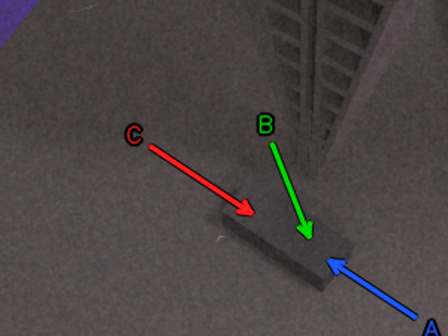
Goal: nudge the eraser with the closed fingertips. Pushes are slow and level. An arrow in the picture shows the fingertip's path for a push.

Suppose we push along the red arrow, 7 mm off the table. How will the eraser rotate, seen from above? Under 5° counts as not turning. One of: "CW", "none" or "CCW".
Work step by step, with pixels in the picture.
The push goes from [151, 146] to [251, 213].
In the picture, it goes mostly right.
The center of mass is at [286, 234].
The push's line passes through the center of mass.
Pushing right, through the center of mass, slides it with almost no turn.
Answer: none
